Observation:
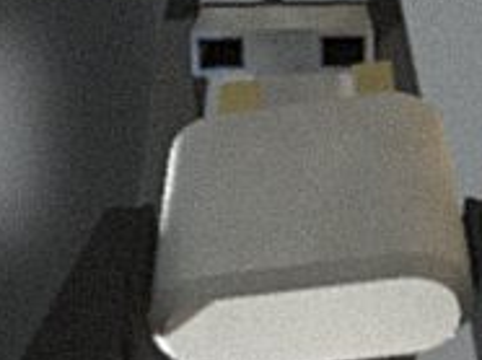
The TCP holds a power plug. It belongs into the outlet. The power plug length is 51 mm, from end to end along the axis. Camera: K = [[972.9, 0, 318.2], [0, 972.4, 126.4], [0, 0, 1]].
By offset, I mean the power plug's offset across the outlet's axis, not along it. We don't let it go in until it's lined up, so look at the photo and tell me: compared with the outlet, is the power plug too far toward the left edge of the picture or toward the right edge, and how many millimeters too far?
Toward the right edge, 4.4 mm
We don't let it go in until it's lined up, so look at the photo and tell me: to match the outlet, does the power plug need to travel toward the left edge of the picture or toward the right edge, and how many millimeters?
Toward the left edge, 4.4 mm
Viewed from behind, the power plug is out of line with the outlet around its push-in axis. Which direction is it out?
Counterclockwise
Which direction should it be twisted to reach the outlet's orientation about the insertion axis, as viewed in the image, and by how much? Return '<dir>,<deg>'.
clockwise,9
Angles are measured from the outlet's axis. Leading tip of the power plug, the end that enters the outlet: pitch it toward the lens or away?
Away
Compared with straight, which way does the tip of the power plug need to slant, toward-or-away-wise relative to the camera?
Away from the camera
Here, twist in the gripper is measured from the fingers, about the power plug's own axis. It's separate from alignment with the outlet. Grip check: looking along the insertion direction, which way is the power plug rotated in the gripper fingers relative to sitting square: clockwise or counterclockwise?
Counterclockwise
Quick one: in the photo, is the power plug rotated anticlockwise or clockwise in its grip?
It's rotated anticlockwise in its grip.
